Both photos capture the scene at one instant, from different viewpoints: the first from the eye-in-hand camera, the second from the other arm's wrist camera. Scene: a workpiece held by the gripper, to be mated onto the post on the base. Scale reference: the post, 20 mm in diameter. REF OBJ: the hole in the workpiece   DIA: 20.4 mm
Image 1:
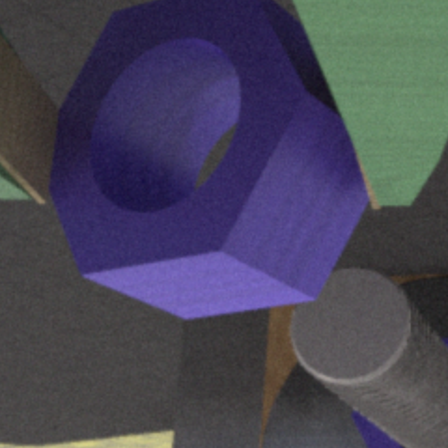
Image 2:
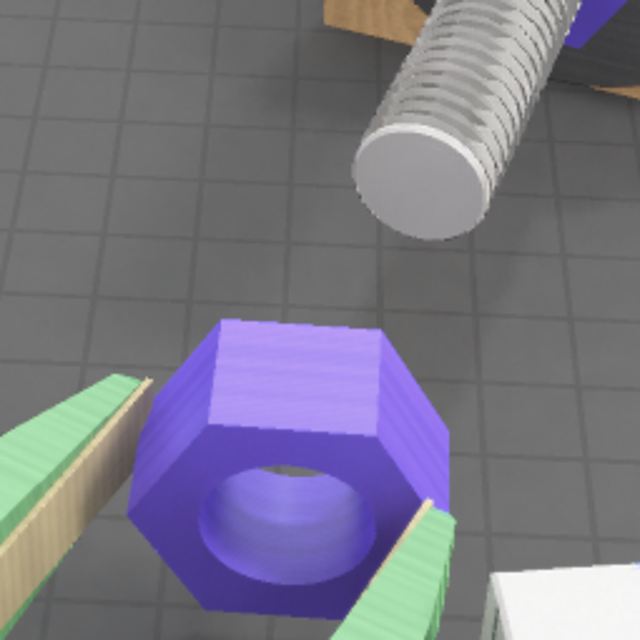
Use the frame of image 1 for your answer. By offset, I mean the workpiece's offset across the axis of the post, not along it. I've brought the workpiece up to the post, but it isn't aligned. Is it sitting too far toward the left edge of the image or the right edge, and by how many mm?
The right edge, 1.9 mm

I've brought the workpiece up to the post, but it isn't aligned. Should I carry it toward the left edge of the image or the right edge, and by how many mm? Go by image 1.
The left edge, 1.9 mm

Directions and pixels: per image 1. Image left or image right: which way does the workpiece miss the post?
Image right

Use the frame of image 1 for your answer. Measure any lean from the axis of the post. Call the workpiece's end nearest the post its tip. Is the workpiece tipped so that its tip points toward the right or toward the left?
Its tip points toward the right.

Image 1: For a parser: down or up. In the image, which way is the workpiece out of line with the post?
up

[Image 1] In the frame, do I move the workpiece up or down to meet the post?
down
